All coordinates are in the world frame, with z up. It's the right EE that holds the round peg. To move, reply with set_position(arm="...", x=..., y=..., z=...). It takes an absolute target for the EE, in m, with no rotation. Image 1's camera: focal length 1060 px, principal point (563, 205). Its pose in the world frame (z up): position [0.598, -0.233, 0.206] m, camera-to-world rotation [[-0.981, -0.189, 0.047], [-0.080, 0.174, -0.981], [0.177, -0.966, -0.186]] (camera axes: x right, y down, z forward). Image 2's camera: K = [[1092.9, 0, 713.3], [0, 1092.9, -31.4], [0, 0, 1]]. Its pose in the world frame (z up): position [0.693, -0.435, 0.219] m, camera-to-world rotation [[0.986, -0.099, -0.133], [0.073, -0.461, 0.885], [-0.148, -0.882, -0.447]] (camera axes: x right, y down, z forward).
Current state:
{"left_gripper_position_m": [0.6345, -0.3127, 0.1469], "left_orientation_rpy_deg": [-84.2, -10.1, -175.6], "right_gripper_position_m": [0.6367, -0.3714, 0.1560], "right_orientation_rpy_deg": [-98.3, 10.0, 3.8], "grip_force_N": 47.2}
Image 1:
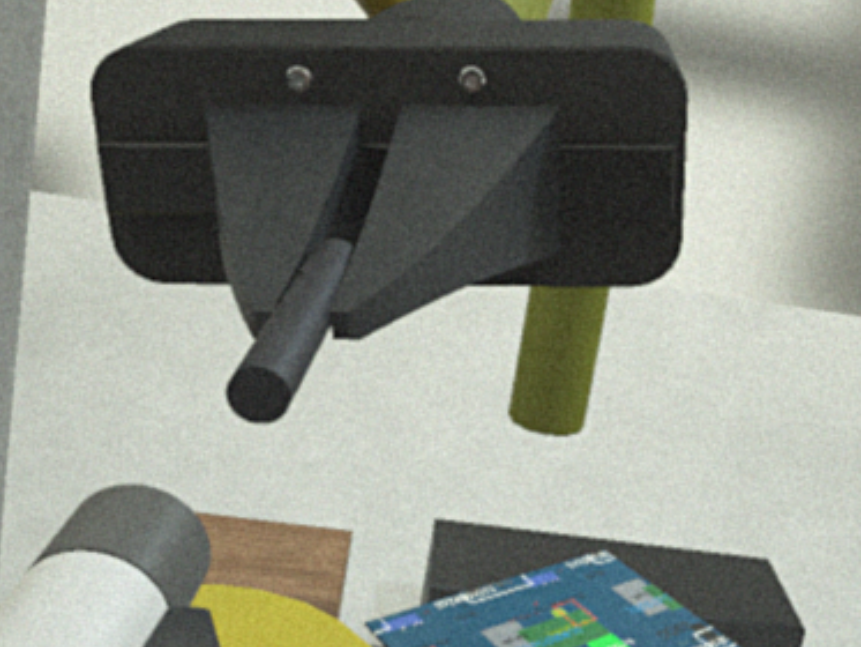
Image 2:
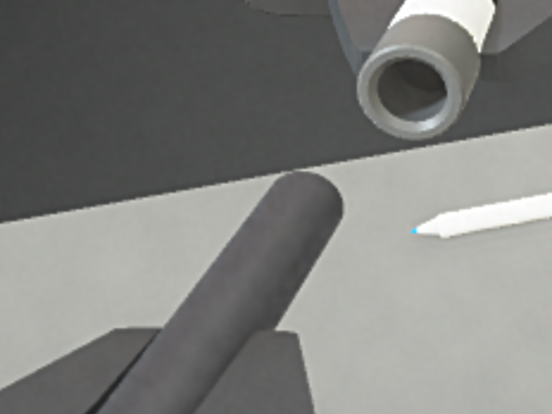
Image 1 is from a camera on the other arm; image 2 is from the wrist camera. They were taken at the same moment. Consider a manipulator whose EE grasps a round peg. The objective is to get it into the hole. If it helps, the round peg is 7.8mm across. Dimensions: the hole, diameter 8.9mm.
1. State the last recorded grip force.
47.2 N
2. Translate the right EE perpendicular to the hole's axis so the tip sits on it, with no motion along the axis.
set_position(arm="right", x=0.6399, y=-0.3713, z=0.1537)
